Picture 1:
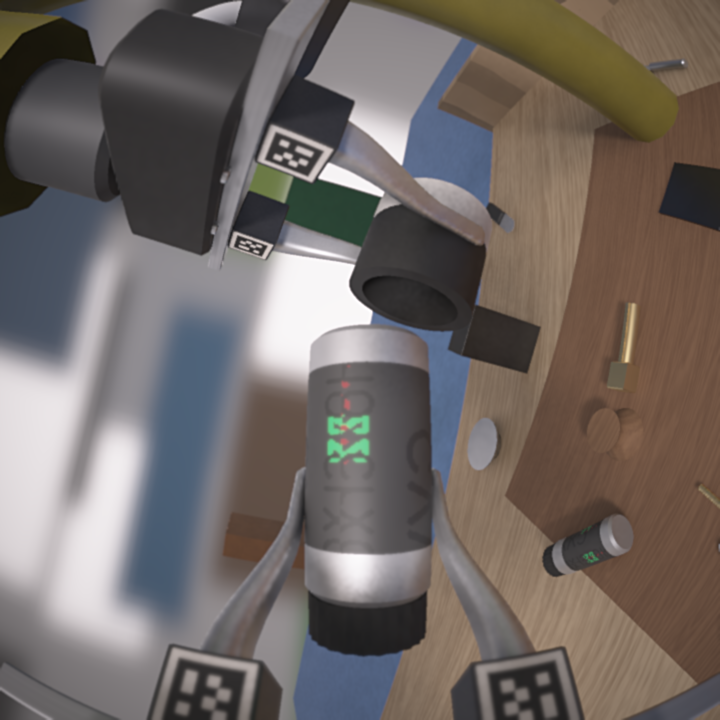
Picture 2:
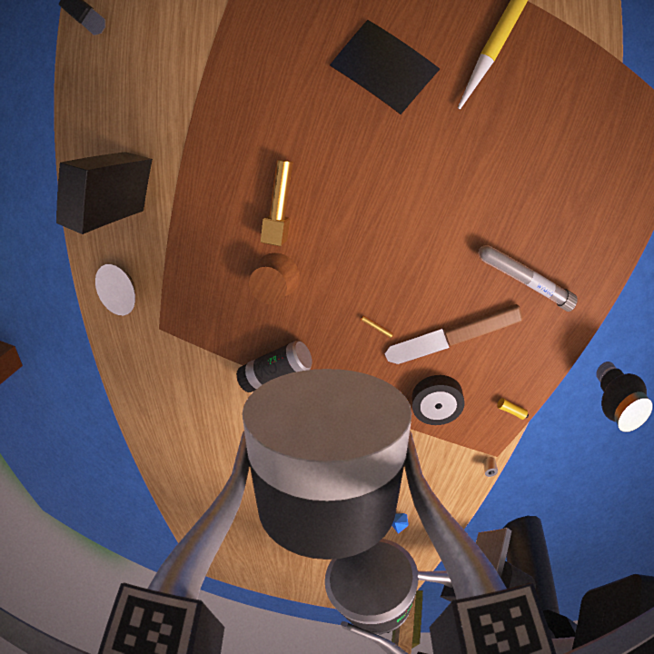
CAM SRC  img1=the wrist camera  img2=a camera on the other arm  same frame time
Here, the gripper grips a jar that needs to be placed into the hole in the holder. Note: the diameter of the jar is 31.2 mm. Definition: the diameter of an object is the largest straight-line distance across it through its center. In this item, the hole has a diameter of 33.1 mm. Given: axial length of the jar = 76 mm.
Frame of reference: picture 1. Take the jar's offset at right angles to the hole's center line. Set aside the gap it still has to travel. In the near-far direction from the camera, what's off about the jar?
It's too near the camera.

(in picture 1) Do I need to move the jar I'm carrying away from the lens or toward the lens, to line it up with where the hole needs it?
I need to move it away from the lens.

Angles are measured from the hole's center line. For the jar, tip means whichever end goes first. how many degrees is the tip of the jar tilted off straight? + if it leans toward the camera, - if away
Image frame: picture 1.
-2°

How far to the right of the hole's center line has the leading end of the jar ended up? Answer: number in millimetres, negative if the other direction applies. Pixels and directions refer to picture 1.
-7.5

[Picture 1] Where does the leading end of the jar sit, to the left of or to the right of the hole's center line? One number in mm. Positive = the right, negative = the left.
-7.5

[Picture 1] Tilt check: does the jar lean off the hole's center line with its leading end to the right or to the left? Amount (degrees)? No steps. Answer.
left, 18°

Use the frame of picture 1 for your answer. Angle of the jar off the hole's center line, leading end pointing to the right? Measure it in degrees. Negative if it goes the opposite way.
-18

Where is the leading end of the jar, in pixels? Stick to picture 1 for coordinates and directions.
(369, 342)

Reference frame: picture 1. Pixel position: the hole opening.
(409, 302)

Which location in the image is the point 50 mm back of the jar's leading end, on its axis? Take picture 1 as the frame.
(368, 536)

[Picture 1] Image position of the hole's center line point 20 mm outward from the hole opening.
(391, 358)

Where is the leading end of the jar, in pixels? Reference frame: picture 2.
(371, 577)

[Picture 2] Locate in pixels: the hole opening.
(326, 503)

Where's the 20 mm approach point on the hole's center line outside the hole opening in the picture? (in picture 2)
(326, 539)

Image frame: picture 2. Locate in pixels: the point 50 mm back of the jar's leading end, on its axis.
(377, 600)

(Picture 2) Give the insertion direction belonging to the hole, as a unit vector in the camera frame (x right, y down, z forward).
[0.00, -0.94, -0.34]

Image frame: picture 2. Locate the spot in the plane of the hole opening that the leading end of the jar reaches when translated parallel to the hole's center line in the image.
(377, 538)

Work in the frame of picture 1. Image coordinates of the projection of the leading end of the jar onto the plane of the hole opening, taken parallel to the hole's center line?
(394, 269)
